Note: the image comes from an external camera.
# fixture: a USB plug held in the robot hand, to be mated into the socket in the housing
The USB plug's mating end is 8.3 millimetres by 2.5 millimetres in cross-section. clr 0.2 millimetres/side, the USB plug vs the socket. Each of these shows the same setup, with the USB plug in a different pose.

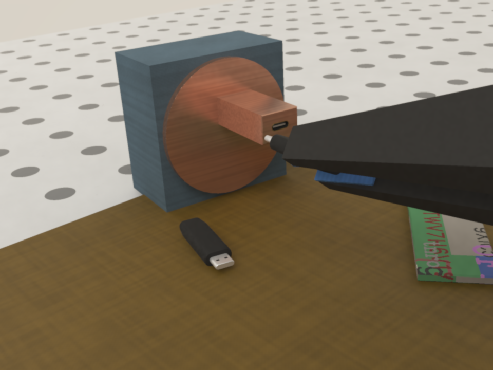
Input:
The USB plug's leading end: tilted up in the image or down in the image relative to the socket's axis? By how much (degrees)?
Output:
Down, 0.5°

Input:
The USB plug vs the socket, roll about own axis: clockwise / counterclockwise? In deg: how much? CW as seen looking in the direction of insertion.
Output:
Clockwise, 26.6°

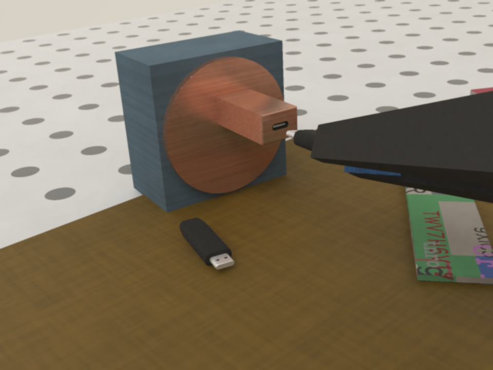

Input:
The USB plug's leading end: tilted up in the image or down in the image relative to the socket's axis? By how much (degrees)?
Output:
Down, 1.5°

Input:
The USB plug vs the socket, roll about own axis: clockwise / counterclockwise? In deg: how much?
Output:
Clockwise, 12.1°
